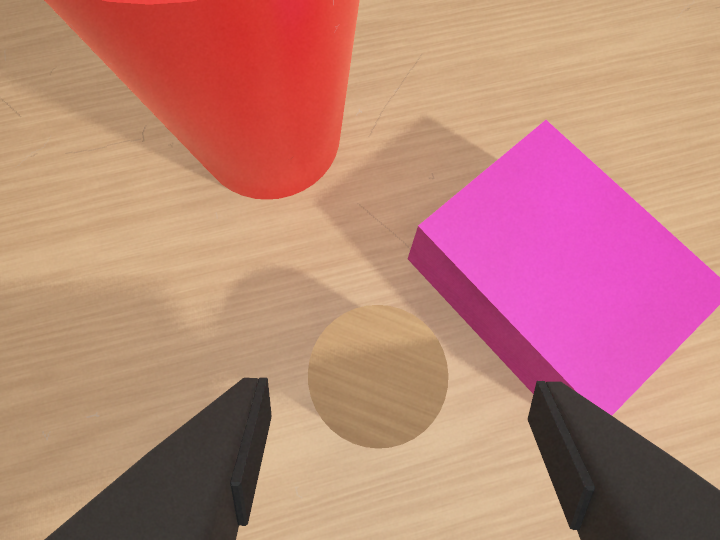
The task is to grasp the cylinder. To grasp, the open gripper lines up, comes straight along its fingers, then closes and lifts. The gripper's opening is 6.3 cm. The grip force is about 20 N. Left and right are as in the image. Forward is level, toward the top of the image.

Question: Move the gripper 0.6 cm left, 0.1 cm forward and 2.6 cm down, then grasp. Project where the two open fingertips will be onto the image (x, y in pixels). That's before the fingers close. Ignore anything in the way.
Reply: (264, 394) and (479, 397)

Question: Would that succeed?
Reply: Yes.

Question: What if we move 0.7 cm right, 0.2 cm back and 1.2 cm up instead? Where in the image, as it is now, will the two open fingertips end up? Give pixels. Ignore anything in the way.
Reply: (292, 403) and (583, 407)

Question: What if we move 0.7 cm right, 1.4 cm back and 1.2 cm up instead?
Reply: (289, 462) and (589, 465)
